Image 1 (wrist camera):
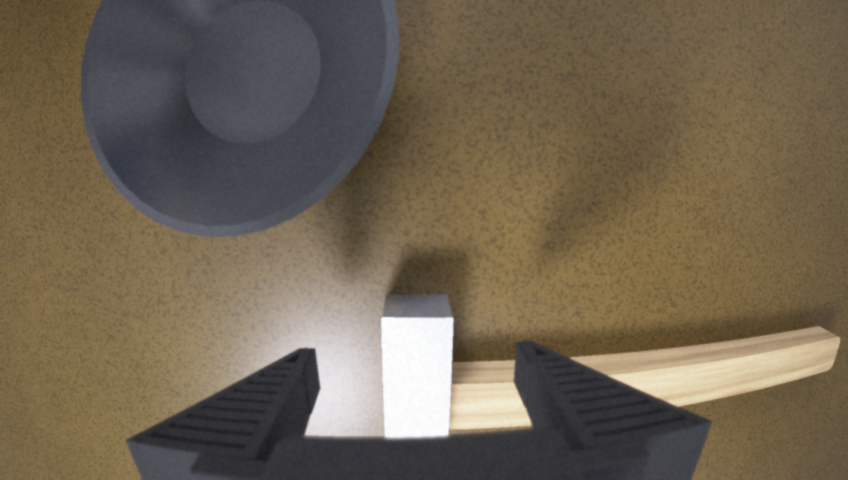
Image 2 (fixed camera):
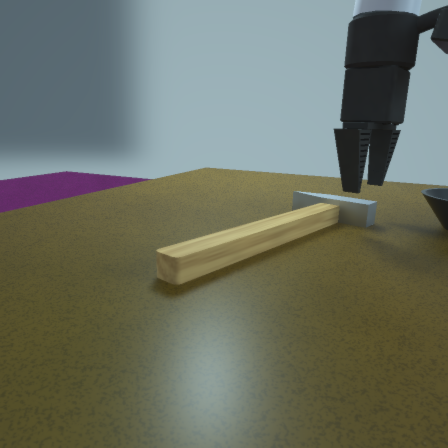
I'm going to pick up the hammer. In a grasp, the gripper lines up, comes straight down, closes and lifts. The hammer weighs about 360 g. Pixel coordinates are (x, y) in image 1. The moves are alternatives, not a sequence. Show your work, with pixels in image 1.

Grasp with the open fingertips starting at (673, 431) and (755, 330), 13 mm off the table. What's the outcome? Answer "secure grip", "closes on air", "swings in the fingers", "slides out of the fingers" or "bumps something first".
Way in: clear.
The fingers overlap it by 5 mm from their tips.
Width at the pads: 35 mm
Once gripped, the pads press on it about 15° from head-on.
Weight: about 360 g
Center of mass: (461, 392), 126 mm horizontally from the middle of where it's gripped
That's more twist than the pads can resist.
Answer: swings in the fingers

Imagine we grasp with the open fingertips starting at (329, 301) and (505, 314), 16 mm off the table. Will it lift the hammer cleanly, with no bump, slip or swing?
Way in: clear.
The fingers overlap it by 7 mm from their tips.
Width at the pads: 23 mm
Once gripped, the pads press on it head-on.
Weight: about 360 g
Center of mass: (461, 392), 39 mm horizontally from the middle of where it's gripped
The pads can hold that.
Answer: Yes

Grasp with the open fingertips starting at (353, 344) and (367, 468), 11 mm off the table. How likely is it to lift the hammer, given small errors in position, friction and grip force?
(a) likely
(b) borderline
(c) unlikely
Way in: clear.
Between the pads: nothing. They close 3 mm to the side of it.
Answer: c
